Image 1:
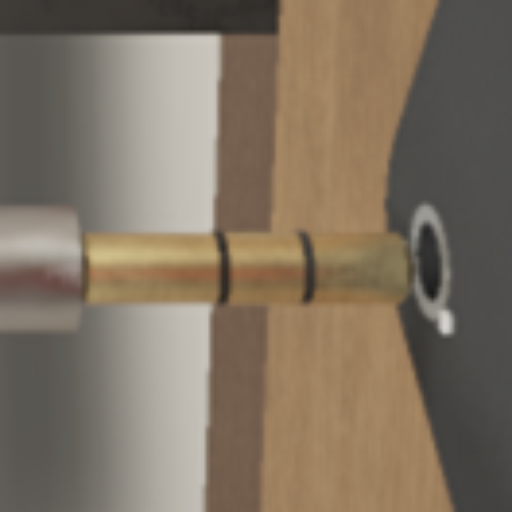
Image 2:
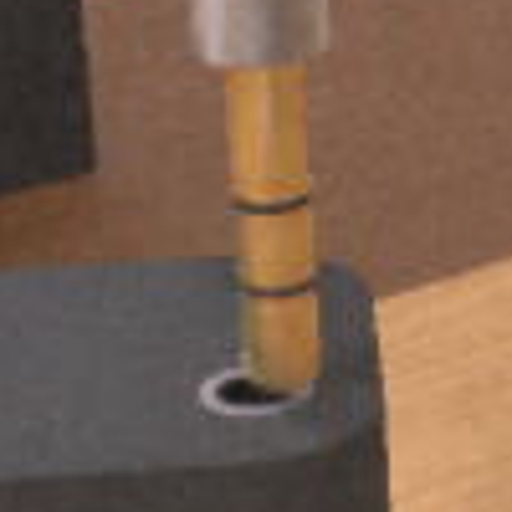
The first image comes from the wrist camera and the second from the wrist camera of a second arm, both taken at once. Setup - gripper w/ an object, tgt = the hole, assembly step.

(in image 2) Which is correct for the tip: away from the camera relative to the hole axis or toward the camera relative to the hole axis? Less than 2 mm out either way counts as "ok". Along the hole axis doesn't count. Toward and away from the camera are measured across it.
ok
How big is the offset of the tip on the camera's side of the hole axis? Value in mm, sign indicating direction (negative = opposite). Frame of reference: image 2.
1.2
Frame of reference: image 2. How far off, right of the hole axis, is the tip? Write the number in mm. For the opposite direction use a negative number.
2.5
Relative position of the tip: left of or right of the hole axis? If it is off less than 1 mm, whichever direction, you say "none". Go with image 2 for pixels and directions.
Right
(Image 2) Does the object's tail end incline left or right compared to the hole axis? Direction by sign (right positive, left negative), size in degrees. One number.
0.0
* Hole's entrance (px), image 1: (429, 261)
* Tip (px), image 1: (406, 267)
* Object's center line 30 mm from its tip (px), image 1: (73, 267)
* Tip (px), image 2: (284, 381)
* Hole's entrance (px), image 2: (255, 390)
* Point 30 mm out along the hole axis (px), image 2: (231, 58)
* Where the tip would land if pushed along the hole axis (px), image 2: (285, 394)
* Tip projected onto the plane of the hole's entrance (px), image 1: (419, 267)
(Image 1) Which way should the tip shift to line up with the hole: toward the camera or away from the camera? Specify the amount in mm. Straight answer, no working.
Toward, 2.7 mm
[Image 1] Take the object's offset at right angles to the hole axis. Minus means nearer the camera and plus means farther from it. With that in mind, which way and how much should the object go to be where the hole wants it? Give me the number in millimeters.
-2.7 mm
